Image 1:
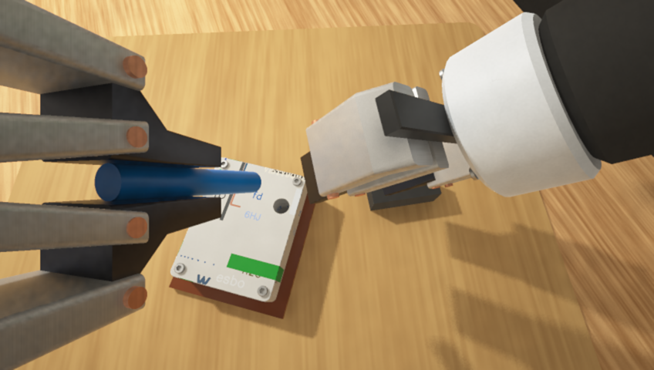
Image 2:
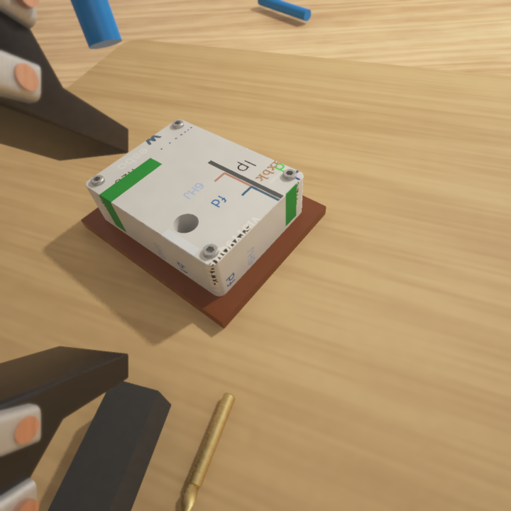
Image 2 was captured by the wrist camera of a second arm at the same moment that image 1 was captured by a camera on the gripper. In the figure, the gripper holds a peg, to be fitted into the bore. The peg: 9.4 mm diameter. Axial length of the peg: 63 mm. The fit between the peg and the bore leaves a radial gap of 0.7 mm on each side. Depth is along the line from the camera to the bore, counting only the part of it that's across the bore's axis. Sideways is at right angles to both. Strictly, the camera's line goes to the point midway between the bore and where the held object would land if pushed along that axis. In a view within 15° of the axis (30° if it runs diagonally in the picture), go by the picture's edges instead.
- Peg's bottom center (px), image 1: (252, 182)
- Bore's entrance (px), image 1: (281, 206)
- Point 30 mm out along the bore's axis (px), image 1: (274, 190)
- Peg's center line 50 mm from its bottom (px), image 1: (153, 182)
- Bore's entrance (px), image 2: (185, 223)
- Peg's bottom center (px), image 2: (105, 44)
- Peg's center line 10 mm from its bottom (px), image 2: (90, 2)
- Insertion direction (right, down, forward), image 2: [0.07, 0.60, 0.80]
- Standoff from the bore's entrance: 68 mm
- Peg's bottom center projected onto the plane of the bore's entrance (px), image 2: (168, 211)
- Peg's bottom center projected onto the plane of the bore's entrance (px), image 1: (275, 221)
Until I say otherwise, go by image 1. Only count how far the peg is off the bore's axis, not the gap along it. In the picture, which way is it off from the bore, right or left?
left
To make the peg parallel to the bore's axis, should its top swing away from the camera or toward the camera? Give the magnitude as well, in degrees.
Away, 10°
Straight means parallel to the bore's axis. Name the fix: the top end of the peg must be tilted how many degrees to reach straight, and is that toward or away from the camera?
10 degrees away from the camera
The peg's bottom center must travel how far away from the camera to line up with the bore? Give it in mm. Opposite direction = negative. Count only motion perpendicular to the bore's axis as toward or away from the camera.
8
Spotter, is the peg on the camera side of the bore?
Yes
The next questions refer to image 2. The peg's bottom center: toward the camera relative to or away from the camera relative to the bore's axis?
Away
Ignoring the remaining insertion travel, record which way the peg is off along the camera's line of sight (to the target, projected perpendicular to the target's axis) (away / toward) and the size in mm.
Away, 10 mm
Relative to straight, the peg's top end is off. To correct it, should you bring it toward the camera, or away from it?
toward
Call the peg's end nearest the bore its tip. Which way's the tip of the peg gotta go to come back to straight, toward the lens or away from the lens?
Away
